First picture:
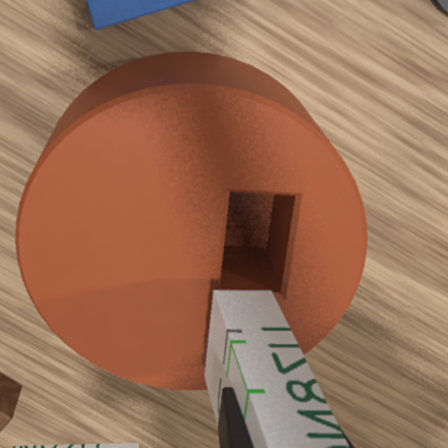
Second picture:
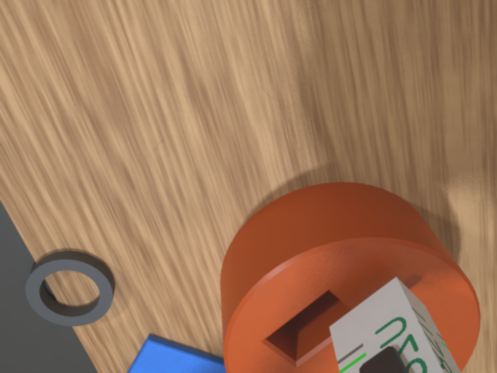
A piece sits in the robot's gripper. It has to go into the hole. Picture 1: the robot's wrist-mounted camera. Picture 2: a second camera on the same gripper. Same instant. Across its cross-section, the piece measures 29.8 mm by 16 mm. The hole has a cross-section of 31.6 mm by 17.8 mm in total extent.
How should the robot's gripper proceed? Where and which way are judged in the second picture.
Tilt the piece's back end 2.7 degrees right and 6.2 degrees farther from the camera, pivoting on its tip. Shift the piece 23.5 mm left and 6.1 mm farther from the camera. Then push it straight in.
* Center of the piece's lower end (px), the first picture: (236, 334)
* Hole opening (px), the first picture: (256, 246)
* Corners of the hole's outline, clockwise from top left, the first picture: (230, 193), (296, 197), (281, 295), (219, 291)
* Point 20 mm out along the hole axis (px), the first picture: (267, 284)
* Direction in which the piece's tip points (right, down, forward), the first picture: [0.00, -0.38, 0.92]
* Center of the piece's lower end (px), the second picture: (376, 315)
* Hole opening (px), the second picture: (312, 329)
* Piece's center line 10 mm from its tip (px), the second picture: (383, 334)
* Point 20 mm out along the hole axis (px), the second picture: (323, 371)
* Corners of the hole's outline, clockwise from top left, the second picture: (265, 341), (329, 292), (359, 318), (296, 364)
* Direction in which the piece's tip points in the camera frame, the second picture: [0.00, -0.38, 0.92]
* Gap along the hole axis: 9.4 mm
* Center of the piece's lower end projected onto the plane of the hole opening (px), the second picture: (368, 298)
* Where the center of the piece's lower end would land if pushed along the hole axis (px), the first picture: (233, 315)
